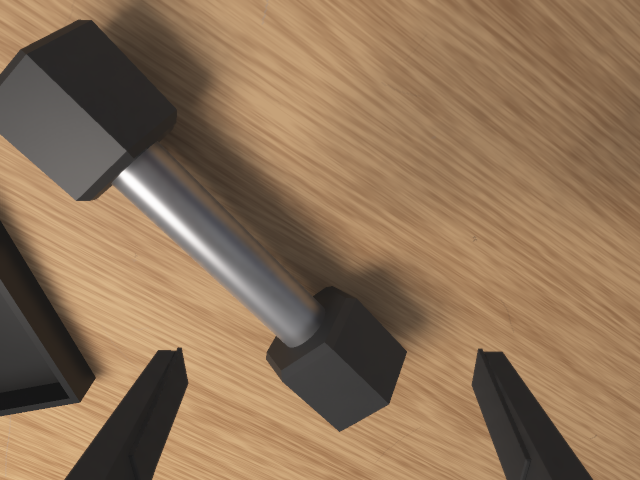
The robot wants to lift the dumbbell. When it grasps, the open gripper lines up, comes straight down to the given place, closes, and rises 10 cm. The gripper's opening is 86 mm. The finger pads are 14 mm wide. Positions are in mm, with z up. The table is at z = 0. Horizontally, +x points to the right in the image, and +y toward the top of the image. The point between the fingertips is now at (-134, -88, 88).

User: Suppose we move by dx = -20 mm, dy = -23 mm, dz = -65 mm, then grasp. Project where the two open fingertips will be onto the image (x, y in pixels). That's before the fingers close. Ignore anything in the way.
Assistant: (188, 302) and (380, 303)

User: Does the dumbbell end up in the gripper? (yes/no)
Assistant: no

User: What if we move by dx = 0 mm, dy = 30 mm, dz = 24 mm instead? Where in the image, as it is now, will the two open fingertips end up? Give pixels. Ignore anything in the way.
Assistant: (136, 337) and (526, 338)

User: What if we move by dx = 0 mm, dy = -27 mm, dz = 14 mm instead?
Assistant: (184, 468) and (473, 471)

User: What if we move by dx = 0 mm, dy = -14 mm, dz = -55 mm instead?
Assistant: (227, 299) and (432, 299)

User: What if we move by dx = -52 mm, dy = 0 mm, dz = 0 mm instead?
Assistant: (16, 362) and (299, 363)

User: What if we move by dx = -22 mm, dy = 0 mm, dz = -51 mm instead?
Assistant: (165, 276) and (381, 276)
